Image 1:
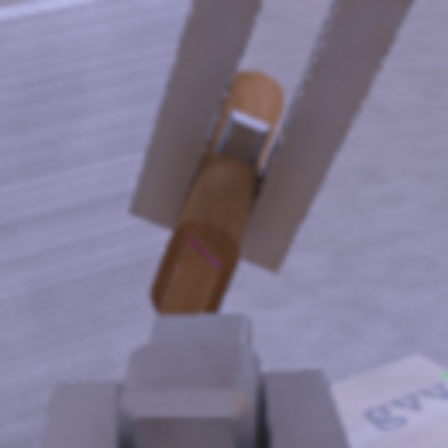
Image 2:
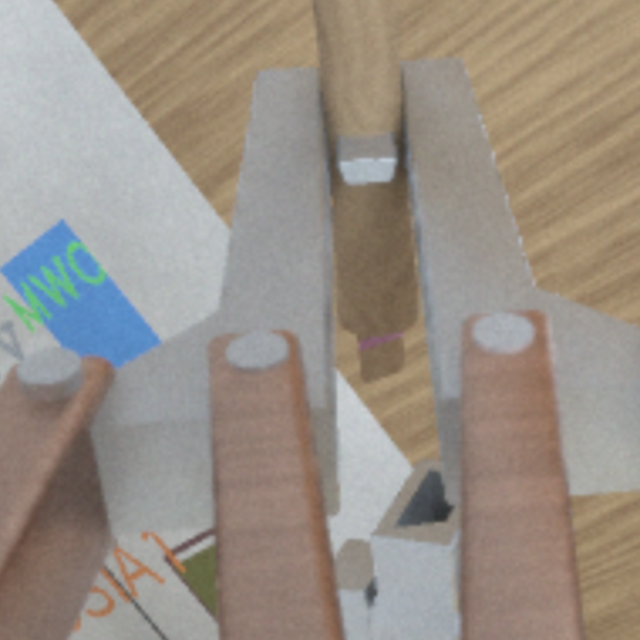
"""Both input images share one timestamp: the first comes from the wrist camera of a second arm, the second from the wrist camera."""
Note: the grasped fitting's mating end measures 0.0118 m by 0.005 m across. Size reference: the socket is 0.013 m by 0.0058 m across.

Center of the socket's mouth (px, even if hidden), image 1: (206, 387)
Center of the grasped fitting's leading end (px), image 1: (183, 308)
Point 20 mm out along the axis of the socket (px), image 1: (219, 315)
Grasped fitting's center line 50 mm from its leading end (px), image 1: (239, 139)
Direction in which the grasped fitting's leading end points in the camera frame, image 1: [-0.12, 0.62, -0.78]
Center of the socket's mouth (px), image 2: (434, 500)
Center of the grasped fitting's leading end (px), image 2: (382, 357)
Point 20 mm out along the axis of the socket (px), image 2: (419, 354)
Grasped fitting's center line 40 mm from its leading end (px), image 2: (358, 38)
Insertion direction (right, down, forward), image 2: [0.07, 0.91, 0.41]
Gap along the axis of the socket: 0.020 m
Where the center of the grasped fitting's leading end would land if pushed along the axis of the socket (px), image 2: (398, 500)
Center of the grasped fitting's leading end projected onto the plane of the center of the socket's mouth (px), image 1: (167, 378)
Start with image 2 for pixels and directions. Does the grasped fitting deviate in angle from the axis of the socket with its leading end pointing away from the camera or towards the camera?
Away
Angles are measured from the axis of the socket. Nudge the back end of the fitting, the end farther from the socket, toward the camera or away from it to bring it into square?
Away from it
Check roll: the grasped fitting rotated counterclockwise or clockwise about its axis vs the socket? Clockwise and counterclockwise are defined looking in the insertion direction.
Counterclockwise
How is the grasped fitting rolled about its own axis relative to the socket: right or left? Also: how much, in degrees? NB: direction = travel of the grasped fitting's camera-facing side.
Right, 23°
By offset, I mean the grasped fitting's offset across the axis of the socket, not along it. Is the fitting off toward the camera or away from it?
away
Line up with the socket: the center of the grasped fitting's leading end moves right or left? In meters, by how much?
Right, 0.004 m
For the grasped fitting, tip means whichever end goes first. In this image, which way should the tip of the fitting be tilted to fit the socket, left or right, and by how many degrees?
Right, 2 degrees
